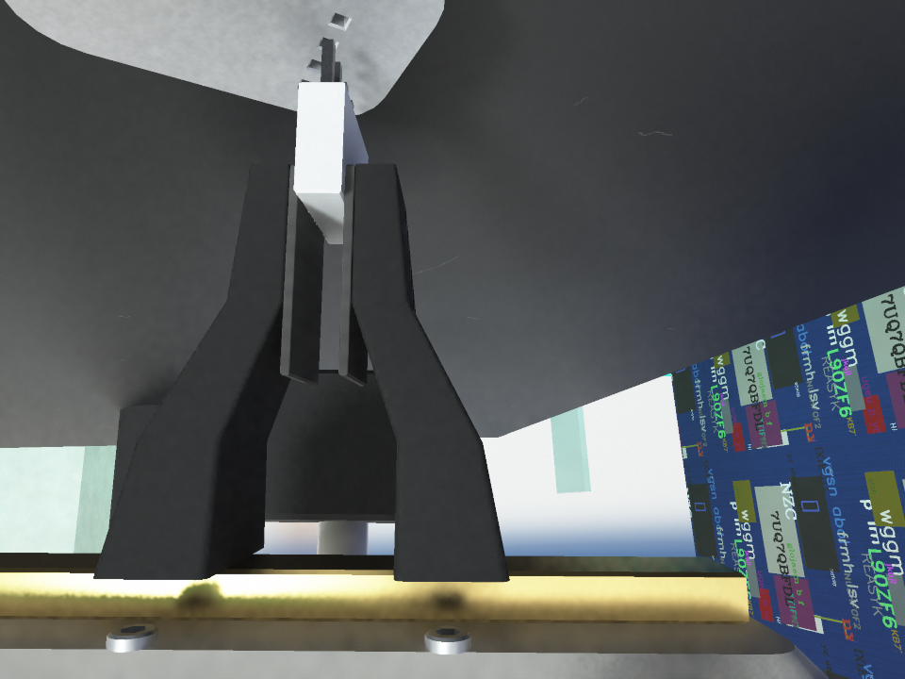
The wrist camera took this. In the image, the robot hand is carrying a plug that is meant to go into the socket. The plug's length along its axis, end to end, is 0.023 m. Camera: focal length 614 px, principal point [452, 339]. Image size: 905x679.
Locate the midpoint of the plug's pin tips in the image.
[339, 75]
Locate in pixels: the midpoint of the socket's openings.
[322, 56]
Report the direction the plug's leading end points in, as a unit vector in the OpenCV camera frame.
[0.00, -0.99, 0.16]
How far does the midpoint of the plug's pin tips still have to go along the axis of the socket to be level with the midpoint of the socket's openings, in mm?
3 mm
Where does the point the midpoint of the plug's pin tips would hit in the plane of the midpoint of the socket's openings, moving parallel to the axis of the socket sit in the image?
[339, 60]
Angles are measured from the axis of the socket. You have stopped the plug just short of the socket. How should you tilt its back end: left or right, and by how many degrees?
Right, 2°
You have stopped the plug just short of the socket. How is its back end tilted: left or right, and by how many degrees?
Left, 2°
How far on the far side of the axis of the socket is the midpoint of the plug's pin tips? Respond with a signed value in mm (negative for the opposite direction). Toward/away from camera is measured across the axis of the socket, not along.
1
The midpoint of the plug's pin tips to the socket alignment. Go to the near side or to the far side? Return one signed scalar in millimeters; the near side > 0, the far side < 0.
1
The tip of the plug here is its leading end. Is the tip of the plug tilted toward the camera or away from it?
toward
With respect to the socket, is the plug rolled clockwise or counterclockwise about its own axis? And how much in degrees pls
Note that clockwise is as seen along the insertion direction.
31° counterclockwise
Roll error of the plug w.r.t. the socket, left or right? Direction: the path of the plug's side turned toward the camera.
Left
